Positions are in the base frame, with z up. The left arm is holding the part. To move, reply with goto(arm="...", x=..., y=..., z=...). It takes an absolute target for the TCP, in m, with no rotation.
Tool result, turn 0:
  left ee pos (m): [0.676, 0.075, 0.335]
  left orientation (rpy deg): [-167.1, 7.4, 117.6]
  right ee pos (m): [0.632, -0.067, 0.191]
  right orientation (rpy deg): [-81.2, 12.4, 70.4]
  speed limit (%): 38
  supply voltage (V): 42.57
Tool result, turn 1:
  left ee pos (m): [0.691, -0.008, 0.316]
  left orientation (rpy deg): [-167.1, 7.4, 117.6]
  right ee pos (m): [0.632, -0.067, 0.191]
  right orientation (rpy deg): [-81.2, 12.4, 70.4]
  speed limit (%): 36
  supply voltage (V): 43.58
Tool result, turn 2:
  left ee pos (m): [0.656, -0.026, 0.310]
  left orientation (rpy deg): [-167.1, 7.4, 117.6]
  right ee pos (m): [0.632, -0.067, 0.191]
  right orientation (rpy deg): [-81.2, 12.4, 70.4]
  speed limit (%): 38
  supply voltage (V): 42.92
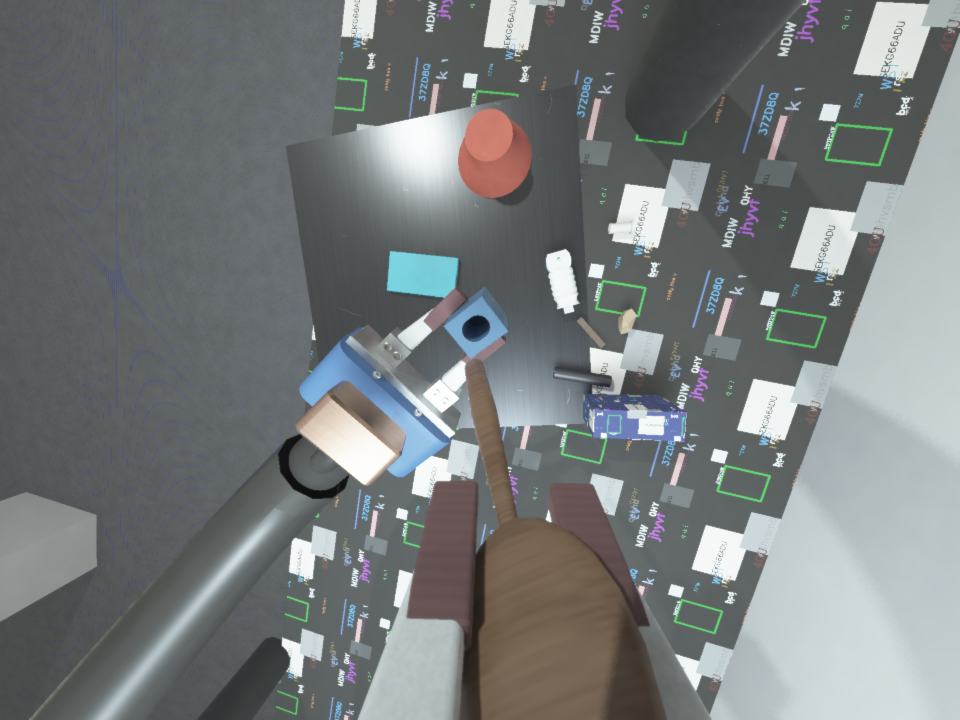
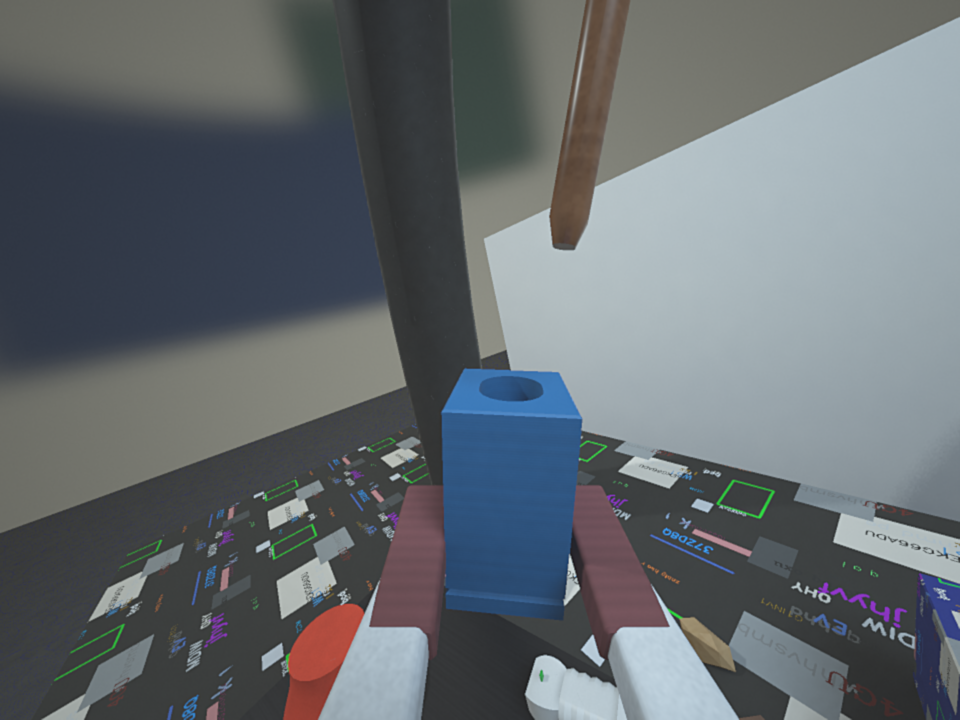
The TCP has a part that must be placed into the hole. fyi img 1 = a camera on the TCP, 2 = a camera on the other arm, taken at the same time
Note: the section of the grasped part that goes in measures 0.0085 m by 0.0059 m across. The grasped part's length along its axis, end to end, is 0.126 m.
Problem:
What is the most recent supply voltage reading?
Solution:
42.92 V
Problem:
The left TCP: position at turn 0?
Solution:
[0.676, 0.075, 0.335]
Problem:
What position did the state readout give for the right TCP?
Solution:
[0.632, -0.067, 0.191]
